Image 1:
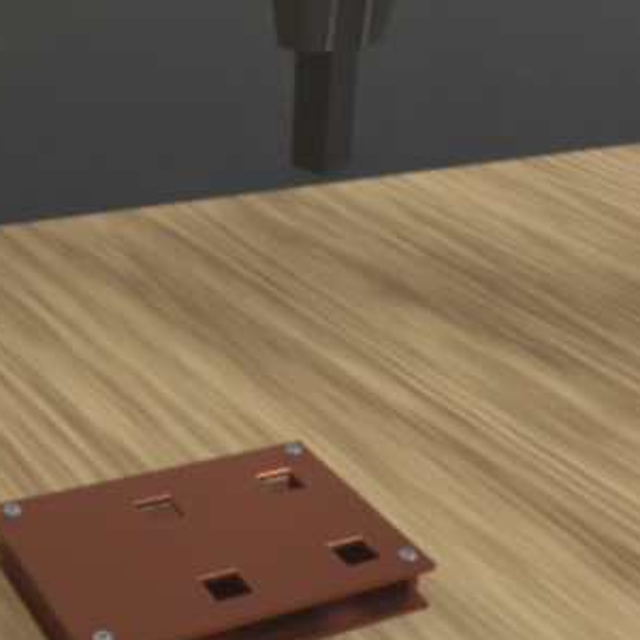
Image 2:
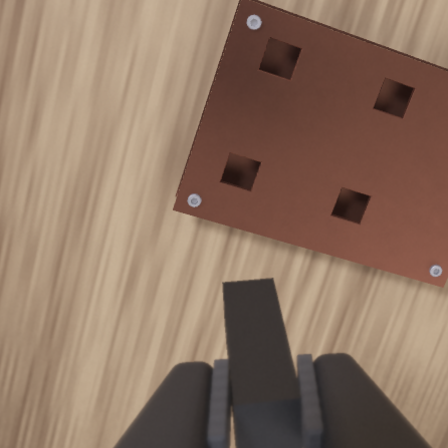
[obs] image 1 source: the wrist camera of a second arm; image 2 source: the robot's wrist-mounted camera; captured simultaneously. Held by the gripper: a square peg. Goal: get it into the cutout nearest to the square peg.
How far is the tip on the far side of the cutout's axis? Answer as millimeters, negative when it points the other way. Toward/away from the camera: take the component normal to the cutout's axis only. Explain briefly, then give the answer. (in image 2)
Image 2: tip at [248, 302], cutout at [240, 172]
Image 1: tip at [320, 165], cutout at [282, 481]
Let g be the gap along the axis, d the offset away from image 2's camera, and s the offset to the right in image 2
s ≈ 0.0 mm
In image 2 it looks 25.7 mm out along the axis: 0.32 g + 0.95 d = 25.7
In image 1 it looks 74.3 mm out along the axis: 0.86 g + 0.29 d - 0.41 s = 74.3
Solving: g = 87.2 mm, d = -2.3 mm
=> -2.3

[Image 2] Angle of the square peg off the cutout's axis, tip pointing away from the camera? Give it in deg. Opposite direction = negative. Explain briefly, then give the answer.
Tip at [248, 302]
30 mm back along its center line: [264, 399]
If it were straight, that would be at [254, 396]
The difference has a component of 3.6 px away from the camera
At about 5.36 px/mm, that's 3.6 / 5.36 = 0.7 mm
Its back end leans asin(0.7 / 30) = 1° that way, so its tip points towards the camera
=> -1

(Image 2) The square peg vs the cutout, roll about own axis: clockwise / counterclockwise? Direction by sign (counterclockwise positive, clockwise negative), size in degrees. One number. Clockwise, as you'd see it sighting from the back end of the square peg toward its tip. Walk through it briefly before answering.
Across its tip, its midline runs from [223, 304] to [274, 300]
Matched to the cutout, that would run from [224, 296] to [272, 307]
So it's rolled about 21° counterclockwise
=> 21

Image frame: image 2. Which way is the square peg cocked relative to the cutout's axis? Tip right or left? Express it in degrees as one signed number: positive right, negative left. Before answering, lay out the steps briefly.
Tip at [248, 302]
30 mm back along its center line: [264, 399]
If it were straight, that would be at [254, 396]
The difference has a component of 9.3 px right
At about 6.4 px/mm, that's 9.3 / 6.4 = 1.5 mm
Its back end leans asin(1.5 / 30) = 3° that way, so its tip points left
=> -3
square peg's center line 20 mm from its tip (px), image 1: [325, 74]
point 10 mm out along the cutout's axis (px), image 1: [285, 449]
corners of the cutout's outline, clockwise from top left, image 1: [257, 475], [289, 469], [307, 486], [275, 493]
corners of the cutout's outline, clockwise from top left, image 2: [230, 153], [261, 162], [251, 191], [220, 182]
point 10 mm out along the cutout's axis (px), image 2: [241, 183]
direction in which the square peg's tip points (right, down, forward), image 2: [-0.17, -0.33, 0.93]
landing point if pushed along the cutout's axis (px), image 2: [240, 165]
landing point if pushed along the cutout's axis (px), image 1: [288, 484]

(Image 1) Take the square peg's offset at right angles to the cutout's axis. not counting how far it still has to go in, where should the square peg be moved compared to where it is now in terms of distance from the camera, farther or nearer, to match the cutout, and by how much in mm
farther, 1.3 mm

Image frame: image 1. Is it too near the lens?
Yes
